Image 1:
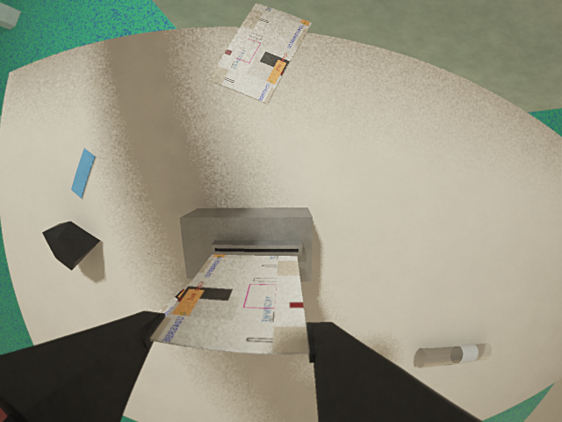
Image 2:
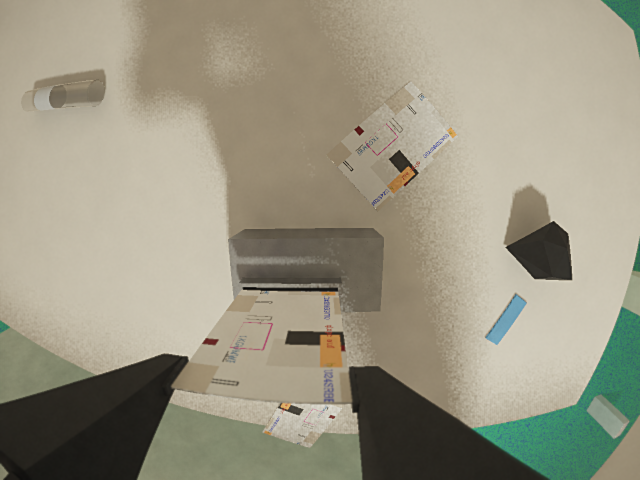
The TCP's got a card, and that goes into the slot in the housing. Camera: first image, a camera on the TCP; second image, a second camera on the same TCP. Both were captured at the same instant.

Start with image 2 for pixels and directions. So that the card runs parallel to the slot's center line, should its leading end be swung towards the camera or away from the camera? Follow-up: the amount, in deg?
0 degrees
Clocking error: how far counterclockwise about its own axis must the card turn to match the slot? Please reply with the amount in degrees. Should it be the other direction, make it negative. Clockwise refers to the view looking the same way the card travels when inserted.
+1
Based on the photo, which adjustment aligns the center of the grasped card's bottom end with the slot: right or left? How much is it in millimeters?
0.2 mm left
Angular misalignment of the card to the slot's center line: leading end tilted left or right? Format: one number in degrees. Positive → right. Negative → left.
0
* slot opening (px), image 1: x=255, y=250
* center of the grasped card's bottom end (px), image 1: x=253, y=256
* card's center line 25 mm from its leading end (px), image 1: x=248, y=273
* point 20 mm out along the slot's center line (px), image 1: x=251, y=262
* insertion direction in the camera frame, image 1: [0.02, -0.19, 0.98]
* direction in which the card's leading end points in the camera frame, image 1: [0.01, -0.19, 0.98]
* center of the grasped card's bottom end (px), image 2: x=288, y=292
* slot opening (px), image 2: x=289, y=289
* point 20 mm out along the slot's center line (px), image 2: x=285, y=303
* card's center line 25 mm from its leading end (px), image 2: x=282, y=311
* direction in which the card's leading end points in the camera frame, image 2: [0.01, -0.19, 0.98]
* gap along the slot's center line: 7.2 mm
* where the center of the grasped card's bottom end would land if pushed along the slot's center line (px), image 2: x=290, y=287
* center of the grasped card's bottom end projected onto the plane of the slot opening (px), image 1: x=255, y=252
